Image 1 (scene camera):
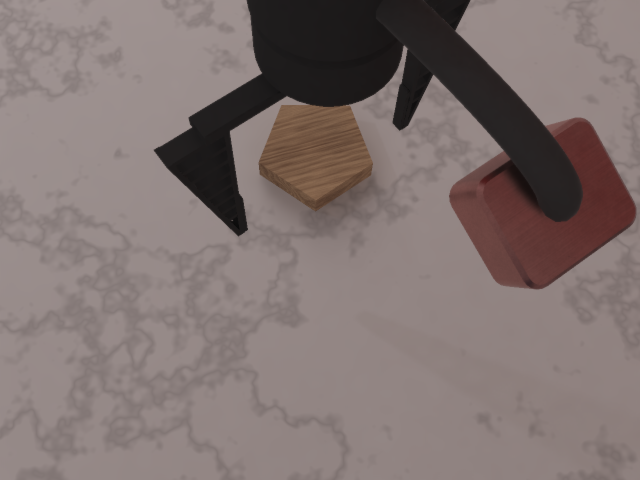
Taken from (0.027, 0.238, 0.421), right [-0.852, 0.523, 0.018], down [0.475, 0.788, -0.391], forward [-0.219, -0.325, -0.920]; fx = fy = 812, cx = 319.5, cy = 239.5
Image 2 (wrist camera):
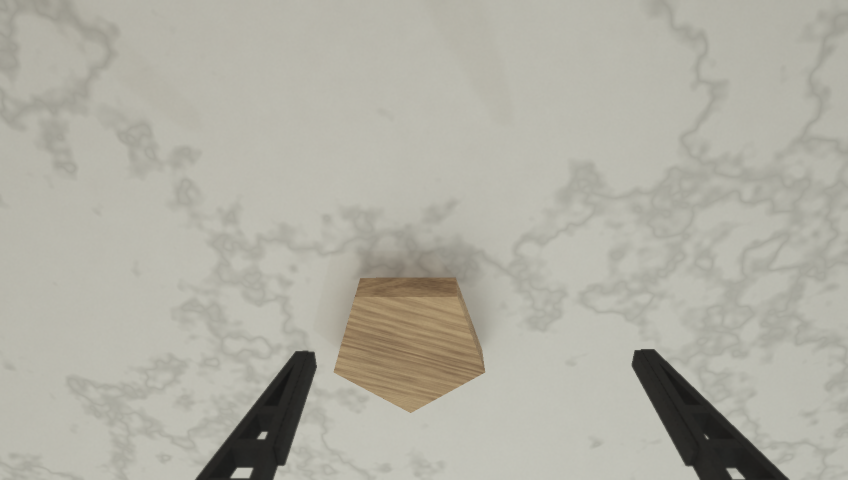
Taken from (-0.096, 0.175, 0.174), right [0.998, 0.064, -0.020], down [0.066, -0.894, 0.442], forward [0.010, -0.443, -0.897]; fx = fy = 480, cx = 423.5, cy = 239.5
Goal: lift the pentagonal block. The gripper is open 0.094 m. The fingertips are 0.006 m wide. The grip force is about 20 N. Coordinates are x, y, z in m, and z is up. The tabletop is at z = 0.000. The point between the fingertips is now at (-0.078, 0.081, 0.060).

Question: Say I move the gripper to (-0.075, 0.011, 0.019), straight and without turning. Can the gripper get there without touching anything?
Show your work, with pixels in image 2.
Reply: Path of the gripper's tip: (472, 357) to (456, 419)
Height above the table: 0.060 m to 0.019 m
Nothing is in the way.
Answer: Yes.

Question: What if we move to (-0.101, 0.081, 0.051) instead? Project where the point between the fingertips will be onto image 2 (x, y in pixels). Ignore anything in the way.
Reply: (398, 332)

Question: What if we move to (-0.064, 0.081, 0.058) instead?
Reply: (518, 355)

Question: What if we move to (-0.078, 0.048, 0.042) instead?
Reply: (459, 395)
